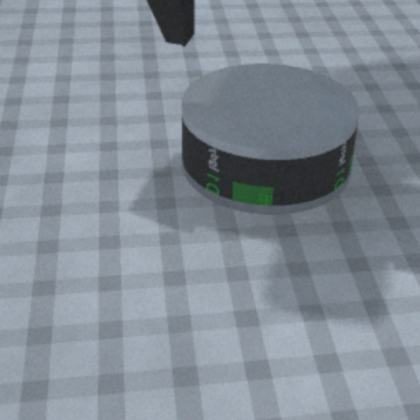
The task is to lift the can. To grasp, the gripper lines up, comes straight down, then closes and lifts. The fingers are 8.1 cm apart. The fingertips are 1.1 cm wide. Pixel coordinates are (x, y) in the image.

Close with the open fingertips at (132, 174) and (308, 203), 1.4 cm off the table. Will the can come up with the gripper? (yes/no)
no
